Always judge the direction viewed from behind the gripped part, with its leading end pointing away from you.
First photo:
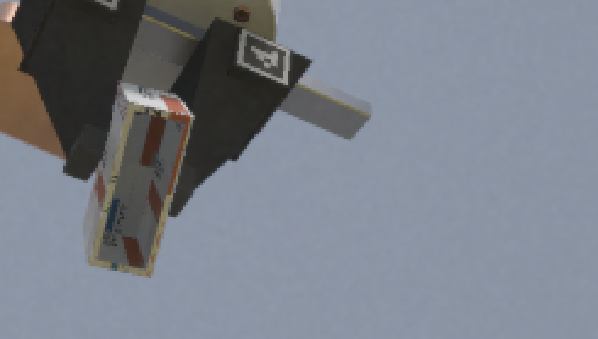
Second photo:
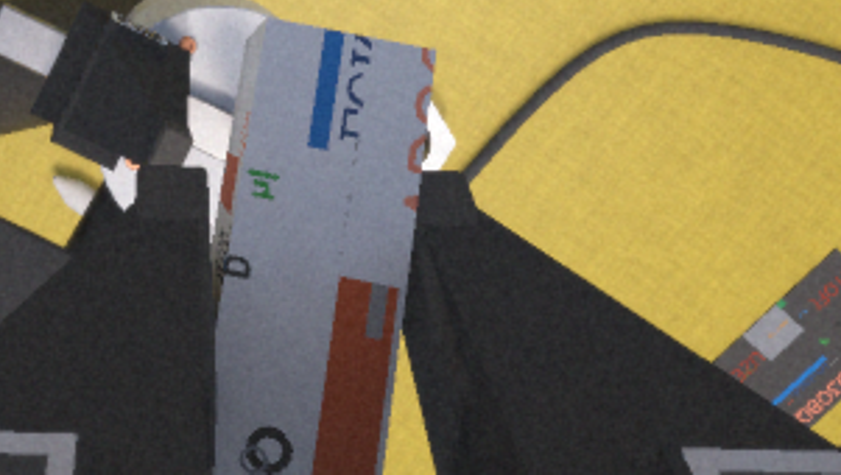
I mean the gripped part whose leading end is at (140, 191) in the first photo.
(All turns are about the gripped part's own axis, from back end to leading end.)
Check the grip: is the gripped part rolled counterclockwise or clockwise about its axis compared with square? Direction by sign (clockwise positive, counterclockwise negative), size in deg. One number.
10
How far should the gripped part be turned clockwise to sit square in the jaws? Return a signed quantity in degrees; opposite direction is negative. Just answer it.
-10
